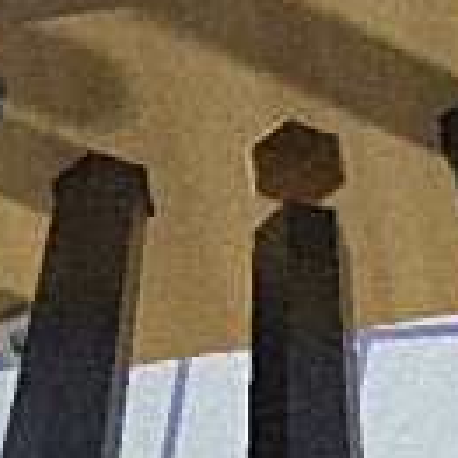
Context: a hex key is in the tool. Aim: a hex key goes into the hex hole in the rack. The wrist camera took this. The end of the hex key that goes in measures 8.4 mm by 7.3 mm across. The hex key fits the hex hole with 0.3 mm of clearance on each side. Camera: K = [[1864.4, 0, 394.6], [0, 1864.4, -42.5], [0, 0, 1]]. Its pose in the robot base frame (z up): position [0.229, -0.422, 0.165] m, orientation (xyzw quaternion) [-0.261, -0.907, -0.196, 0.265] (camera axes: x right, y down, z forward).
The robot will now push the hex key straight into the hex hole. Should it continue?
Not yet. Turn the hex key 7° clockwise, as seen from its tail end. Move the hex key 2 mm toward the viewer. Then guide it straight in.
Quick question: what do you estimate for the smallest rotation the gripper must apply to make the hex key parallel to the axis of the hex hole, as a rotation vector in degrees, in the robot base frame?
[0, -1, 0]
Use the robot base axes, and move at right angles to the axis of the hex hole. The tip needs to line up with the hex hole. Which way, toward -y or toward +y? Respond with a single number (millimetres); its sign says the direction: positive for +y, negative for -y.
-2
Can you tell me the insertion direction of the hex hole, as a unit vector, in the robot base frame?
[-0.51, 0.15, -0.85]
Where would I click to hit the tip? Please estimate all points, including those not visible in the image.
[301, 238]
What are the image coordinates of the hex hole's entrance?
[295, 166]
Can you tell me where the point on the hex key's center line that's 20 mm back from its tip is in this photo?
[304, 369]
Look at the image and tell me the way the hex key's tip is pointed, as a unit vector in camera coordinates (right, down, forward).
[-0.06, -0.36, 0.93]
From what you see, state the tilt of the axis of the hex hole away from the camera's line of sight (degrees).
27°
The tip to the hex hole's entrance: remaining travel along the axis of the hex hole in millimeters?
9 mm
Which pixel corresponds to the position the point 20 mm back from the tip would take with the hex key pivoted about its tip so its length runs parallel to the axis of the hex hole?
[307, 369]
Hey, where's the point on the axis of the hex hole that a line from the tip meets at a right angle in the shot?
[298, 217]
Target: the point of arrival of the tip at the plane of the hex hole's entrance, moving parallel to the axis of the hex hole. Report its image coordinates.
[298, 186]
